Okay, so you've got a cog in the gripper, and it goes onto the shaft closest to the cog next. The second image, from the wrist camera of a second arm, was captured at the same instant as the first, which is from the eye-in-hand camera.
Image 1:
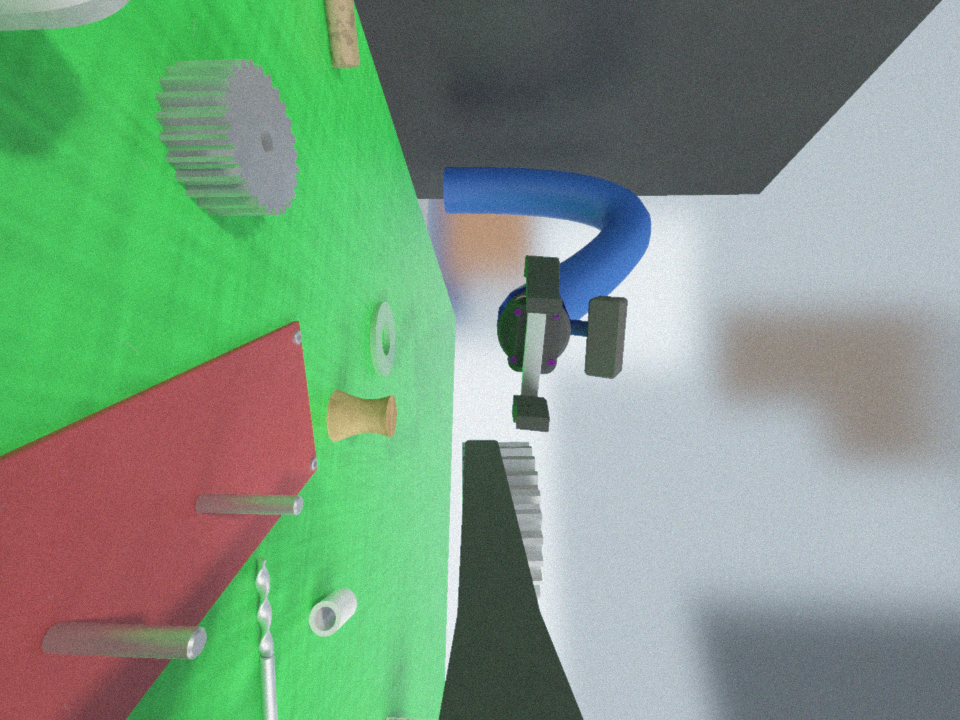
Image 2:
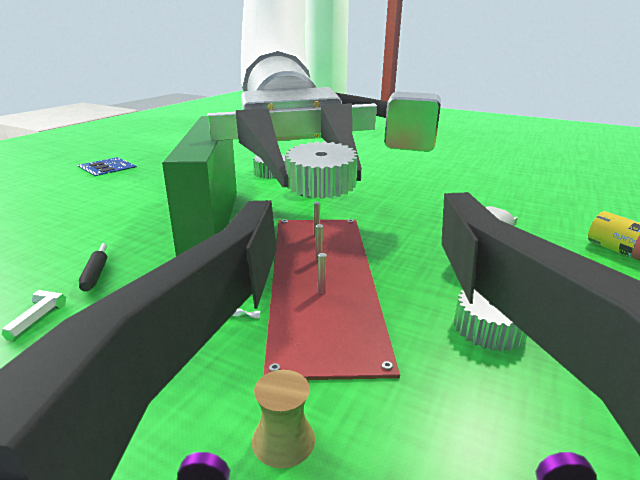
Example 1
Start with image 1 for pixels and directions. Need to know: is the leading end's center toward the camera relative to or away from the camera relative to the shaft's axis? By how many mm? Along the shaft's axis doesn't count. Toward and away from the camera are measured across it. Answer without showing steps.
2.0 mm toward
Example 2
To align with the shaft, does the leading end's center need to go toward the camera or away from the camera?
away
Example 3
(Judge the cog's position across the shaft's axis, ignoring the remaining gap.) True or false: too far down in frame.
True
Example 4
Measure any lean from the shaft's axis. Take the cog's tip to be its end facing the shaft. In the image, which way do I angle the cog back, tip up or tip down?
Tip up
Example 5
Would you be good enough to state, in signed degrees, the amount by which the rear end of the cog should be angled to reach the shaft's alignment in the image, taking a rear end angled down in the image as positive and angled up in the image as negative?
+2°
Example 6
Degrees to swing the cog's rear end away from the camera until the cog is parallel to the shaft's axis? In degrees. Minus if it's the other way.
-5
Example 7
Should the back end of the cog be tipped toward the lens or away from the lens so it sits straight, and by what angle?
Toward the lens, 5°
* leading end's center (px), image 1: [462, 520]
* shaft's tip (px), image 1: [299, 505]
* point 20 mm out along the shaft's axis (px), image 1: [373, 506]
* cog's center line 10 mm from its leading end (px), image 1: [500, 519]
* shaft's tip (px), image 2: [322, 254]
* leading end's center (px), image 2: [321, 183]
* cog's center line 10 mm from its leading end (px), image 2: [321, 166]
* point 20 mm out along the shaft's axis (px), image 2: [322, 224]
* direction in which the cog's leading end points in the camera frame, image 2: [0.00, 0.85, 0.53]
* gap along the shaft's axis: 44.1 mm
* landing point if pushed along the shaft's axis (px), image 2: [320, 251]
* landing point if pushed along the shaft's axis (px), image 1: [294, 516]
